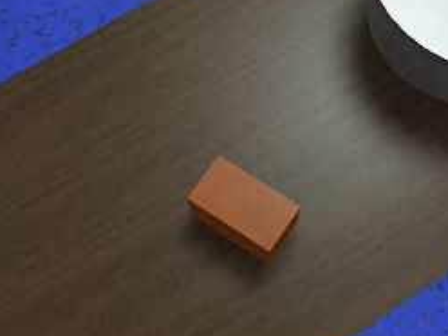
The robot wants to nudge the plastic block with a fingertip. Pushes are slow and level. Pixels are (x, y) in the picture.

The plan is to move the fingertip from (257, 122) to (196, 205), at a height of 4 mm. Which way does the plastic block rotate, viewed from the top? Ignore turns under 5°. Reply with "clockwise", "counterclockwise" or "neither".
counterclockwise
